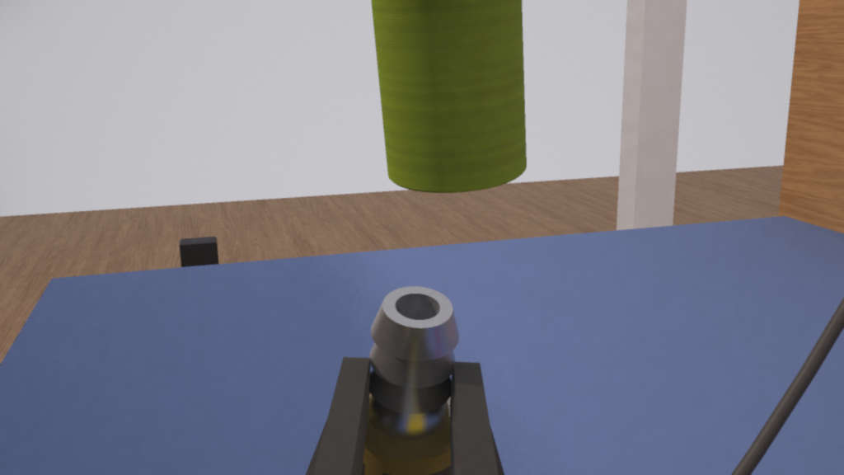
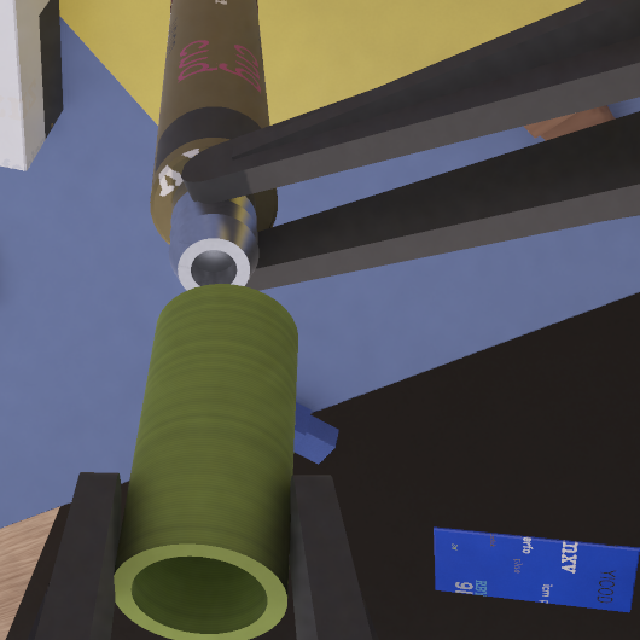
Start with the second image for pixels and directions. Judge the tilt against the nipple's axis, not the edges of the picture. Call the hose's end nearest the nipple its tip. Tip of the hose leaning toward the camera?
Yes

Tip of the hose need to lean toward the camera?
No

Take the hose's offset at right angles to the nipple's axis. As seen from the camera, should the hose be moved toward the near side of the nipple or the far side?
far

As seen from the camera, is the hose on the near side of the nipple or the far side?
near

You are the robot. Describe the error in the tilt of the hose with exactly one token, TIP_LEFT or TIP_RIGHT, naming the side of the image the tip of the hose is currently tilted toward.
TIP_RIGHT

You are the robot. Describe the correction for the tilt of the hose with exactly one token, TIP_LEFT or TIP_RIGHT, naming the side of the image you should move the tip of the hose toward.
TIP_LEFT

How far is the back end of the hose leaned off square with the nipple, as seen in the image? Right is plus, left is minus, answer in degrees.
-5°

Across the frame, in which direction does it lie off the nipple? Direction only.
right

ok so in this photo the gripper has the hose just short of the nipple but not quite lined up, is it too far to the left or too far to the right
too far to the right
